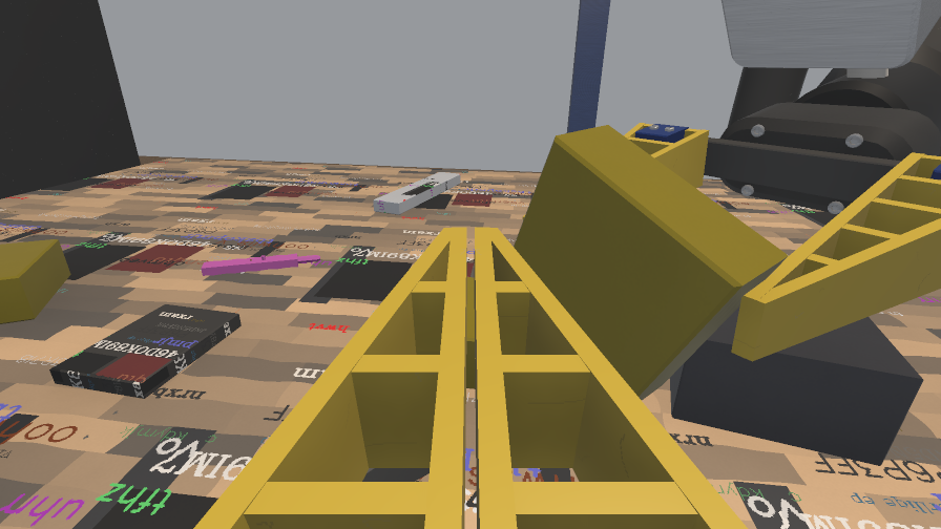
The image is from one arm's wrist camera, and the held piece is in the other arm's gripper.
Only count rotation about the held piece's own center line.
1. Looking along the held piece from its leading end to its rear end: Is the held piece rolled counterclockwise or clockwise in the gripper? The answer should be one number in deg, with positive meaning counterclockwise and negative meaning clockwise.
-24

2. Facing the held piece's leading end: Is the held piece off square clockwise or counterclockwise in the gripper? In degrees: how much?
24 degrees clockwise

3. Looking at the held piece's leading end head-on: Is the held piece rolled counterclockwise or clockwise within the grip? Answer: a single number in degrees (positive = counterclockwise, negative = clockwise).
-24

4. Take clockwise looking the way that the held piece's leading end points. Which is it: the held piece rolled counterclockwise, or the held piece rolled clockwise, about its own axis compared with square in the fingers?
Counterclockwise
